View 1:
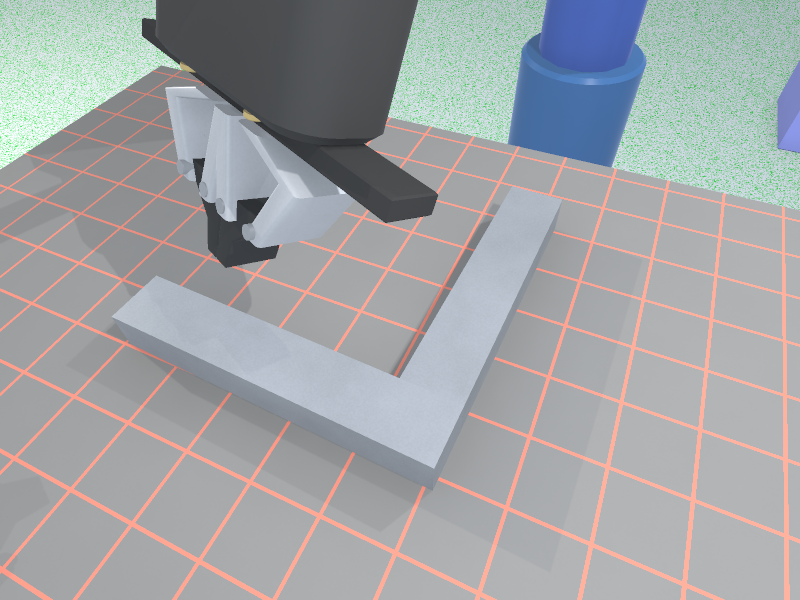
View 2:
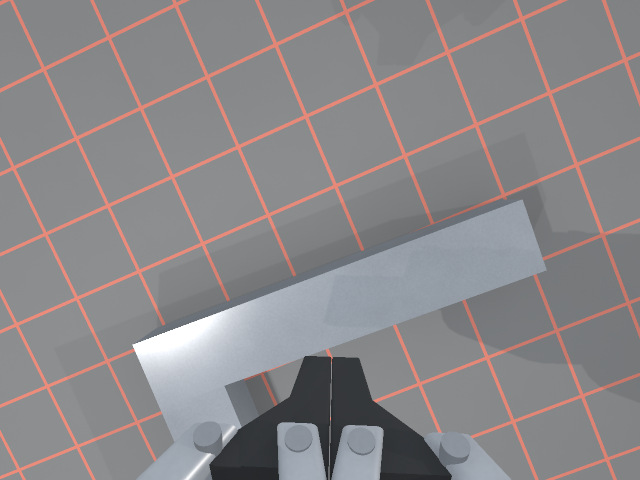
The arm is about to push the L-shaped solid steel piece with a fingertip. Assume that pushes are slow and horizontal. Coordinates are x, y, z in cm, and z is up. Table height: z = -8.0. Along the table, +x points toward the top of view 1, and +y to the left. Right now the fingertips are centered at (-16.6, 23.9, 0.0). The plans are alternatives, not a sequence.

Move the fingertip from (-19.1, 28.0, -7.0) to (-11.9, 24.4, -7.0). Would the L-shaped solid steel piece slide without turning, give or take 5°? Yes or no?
No

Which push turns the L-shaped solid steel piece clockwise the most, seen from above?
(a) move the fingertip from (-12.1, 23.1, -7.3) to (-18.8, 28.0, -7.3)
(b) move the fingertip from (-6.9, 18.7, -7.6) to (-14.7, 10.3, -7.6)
(b)

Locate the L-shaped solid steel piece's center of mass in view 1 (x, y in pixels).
(383, 331)
